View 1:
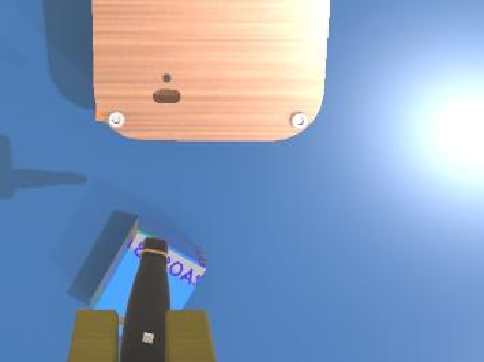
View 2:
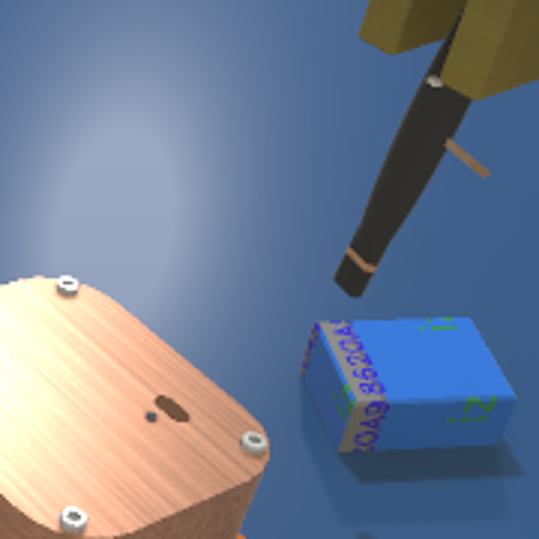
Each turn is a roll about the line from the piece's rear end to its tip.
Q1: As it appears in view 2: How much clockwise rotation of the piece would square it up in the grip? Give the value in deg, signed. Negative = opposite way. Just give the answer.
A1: -10.8

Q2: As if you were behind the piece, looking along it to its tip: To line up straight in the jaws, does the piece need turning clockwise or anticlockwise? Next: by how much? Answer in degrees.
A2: anticlockwise, 10.8°

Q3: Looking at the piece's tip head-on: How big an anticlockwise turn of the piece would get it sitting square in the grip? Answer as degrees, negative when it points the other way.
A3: -10.8

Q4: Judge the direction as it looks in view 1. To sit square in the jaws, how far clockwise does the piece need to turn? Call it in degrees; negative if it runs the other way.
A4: -10.8
